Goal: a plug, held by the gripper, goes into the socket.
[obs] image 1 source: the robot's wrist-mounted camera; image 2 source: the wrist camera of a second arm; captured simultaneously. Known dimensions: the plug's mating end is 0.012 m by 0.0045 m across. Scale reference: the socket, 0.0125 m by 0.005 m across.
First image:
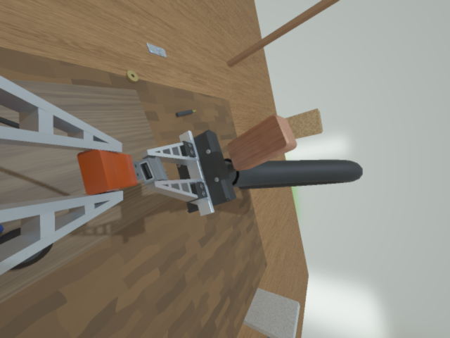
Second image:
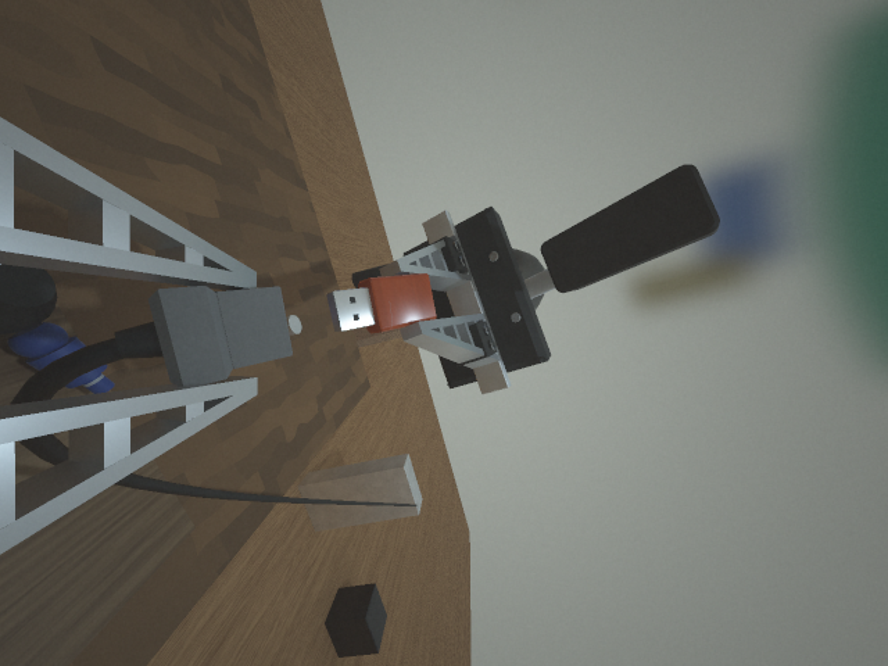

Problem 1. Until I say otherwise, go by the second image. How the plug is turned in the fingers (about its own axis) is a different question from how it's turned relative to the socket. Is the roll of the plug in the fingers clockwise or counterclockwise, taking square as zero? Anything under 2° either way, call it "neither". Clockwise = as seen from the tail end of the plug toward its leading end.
counterclockwise
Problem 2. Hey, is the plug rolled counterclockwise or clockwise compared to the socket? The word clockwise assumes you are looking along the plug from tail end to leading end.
clockwise
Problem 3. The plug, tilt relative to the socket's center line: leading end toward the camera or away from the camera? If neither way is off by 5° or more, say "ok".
ok
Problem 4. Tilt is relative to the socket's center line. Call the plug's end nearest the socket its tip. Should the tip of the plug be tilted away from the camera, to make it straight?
Yes
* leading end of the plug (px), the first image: x=137, y=171
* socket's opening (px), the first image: x=146, y=171
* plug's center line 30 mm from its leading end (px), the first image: x=104, y=171
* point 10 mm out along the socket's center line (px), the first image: x=140, y=171
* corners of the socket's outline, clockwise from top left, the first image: x=139, y=164, x=146, y=162, x=153, y=177, x=146, y=180
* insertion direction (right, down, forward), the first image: [-0.11, 0.02, 0.99]
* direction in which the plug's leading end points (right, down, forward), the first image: [-0.07, 0.01, 1.00]
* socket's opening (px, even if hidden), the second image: x=281, y=320
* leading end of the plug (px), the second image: x=333, y=312
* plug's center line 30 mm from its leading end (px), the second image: x=411, y=299
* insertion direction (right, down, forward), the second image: [-0.73, 0.19, -0.66]
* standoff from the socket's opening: 14.2 mm
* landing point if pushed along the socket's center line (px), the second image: x=281, y=320
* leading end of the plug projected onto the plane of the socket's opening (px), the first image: x=146, y=171
